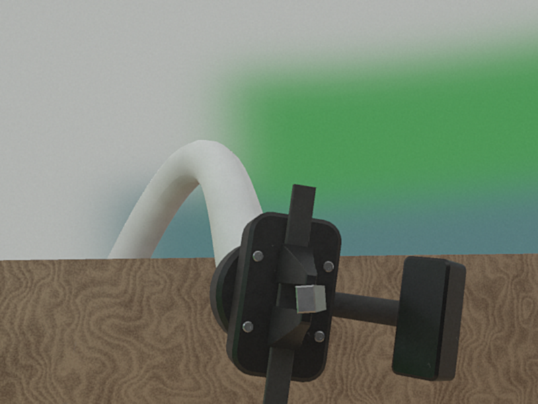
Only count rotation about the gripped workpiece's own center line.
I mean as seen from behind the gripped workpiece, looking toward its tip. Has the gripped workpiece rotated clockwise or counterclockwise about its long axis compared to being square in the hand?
clockwise

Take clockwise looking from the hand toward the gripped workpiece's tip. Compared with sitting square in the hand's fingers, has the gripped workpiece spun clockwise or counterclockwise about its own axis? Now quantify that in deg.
11.2° clockwise

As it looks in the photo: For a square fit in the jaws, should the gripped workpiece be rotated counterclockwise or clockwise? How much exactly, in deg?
11.2° clockwise

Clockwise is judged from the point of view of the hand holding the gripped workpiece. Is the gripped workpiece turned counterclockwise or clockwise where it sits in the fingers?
clockwise
